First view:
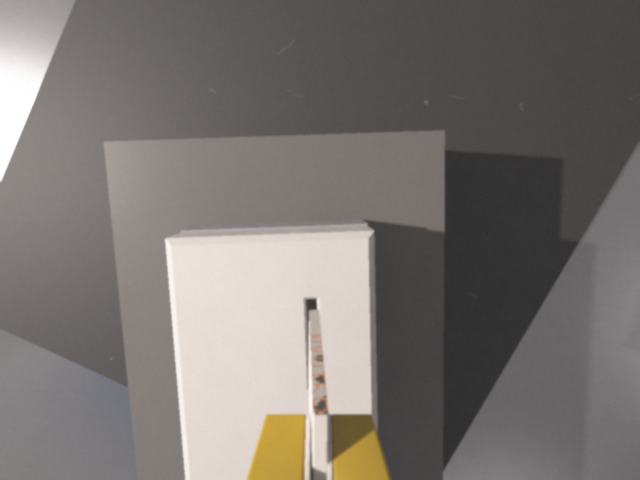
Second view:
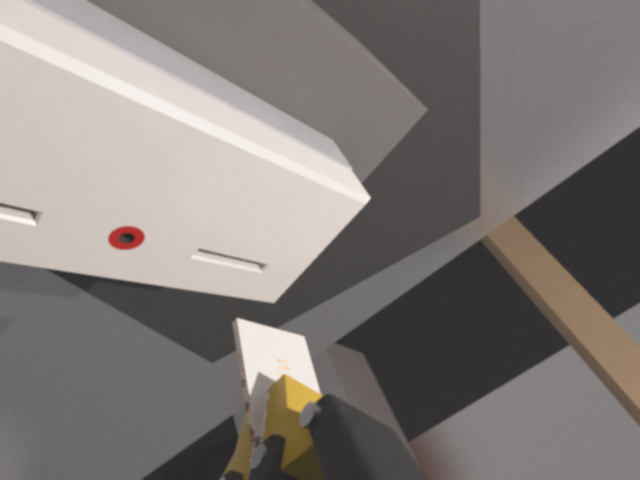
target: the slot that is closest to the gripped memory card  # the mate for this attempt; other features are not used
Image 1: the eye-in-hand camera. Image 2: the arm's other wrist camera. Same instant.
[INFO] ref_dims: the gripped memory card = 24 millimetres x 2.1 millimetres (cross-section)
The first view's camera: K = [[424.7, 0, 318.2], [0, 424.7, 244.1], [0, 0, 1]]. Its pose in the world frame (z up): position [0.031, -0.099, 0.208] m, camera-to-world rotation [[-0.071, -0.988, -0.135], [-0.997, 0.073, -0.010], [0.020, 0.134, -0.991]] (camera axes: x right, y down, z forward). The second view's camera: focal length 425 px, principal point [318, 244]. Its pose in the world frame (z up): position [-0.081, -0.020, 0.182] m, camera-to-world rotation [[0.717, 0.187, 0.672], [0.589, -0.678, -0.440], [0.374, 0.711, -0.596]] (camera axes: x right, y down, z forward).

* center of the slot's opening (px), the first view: [313, 344]
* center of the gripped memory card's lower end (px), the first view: [314, 362]
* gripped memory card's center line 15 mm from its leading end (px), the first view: [316, 408]
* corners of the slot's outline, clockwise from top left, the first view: [305, 299], [317, 299], [320, 387], [309, 387]
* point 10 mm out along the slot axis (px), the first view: [313, 358]
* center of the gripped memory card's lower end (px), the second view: [270, 329]
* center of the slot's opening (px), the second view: [232, 261]
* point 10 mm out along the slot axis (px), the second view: [241, 286]
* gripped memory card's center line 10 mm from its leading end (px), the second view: [277, 360]
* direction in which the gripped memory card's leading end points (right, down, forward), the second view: [-0.26, -0.68, 0.68]
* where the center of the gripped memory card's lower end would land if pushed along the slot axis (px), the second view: [246, 265]
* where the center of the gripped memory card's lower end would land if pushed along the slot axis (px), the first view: [313, 324]

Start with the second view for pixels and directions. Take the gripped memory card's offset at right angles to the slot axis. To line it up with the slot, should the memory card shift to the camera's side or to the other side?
the camera's side

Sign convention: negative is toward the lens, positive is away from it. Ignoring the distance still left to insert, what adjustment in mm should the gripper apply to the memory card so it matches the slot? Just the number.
-4

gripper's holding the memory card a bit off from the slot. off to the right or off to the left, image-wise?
to the right

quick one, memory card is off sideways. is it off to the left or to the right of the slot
to the right

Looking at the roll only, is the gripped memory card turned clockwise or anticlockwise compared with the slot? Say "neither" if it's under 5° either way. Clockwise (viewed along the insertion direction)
neither

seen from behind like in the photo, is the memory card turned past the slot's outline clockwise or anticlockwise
clockwise

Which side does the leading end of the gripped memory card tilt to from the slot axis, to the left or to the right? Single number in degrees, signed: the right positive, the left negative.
6.4

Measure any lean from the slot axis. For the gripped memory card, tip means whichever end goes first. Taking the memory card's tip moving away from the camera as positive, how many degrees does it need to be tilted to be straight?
-5.5°

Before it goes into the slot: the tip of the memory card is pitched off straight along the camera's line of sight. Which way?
Away from the lens

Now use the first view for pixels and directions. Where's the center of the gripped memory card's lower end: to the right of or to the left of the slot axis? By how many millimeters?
0 mm
